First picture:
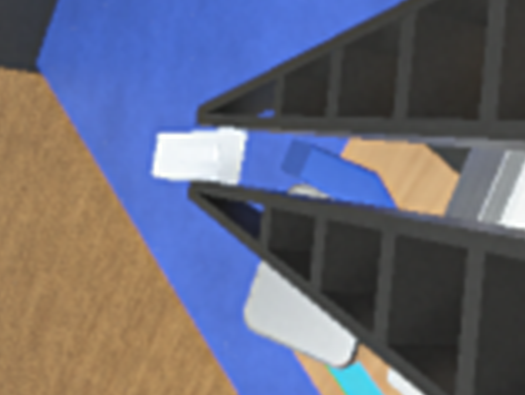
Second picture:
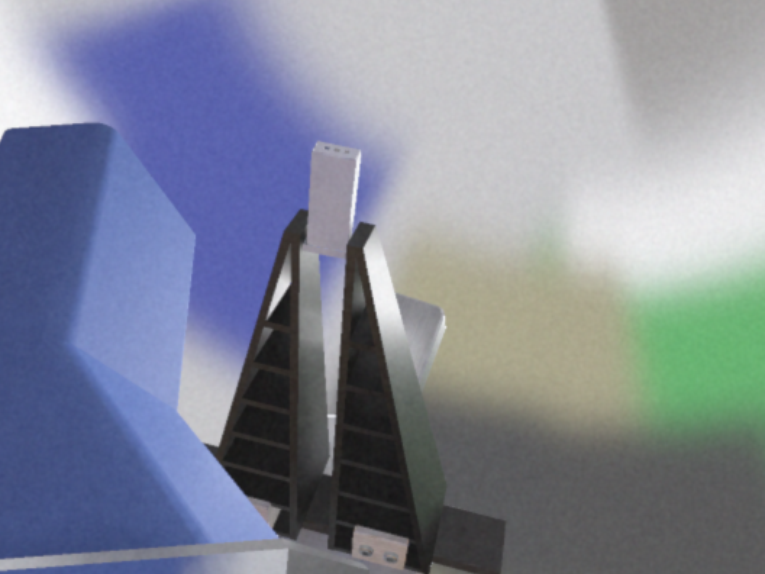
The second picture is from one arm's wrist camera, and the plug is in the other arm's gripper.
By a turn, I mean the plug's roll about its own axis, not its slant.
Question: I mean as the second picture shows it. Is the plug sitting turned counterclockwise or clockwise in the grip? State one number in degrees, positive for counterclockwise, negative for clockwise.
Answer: 7
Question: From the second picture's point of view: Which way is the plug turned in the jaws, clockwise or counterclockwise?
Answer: counterclockwise
